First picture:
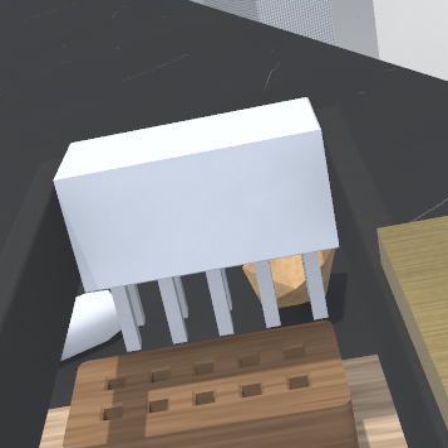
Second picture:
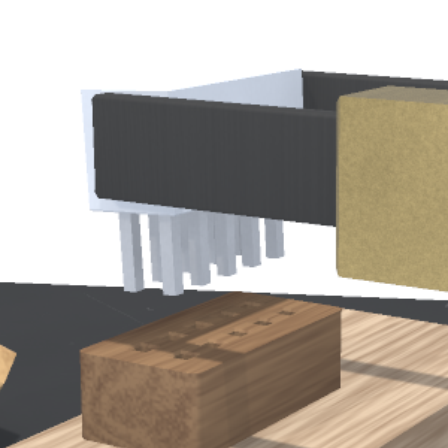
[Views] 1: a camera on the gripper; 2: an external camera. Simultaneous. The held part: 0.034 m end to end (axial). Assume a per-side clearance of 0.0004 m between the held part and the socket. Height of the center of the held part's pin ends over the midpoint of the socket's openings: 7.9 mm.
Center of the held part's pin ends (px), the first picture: (226,318)
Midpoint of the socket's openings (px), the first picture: (204,381)
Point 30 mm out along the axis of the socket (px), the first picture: (166,229)
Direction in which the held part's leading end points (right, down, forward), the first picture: [0.20, 0.91, 0.37]
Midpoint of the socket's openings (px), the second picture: (217,328)
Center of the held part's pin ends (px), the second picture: (207,272)
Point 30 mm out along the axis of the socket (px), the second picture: (217,154)
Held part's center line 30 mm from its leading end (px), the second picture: (198,100)
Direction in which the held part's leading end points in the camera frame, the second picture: [0.03, 0.97, 0.24]
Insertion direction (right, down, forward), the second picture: [-0.02, 0.96, 0.27]
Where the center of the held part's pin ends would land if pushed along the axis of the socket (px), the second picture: (208,316)
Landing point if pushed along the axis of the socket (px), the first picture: (234,355)
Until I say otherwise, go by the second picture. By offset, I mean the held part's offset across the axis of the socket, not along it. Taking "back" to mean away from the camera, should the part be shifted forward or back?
forward
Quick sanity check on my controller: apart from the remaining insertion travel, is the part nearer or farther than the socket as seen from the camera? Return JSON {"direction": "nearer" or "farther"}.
{"direction": "farther"}
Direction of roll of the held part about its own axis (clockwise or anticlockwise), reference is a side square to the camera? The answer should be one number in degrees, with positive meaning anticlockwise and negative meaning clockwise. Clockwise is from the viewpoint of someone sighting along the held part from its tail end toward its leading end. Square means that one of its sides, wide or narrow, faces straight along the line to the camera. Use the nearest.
-35
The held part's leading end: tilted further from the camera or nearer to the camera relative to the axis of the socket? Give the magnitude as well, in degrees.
Nearer, 2°
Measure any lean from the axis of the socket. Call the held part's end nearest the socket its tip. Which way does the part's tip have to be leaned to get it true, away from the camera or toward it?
Away
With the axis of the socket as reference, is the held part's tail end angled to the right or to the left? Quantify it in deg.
Left, 3°
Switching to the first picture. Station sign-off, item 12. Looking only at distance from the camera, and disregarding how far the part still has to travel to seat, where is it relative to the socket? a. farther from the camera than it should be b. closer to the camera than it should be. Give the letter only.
a
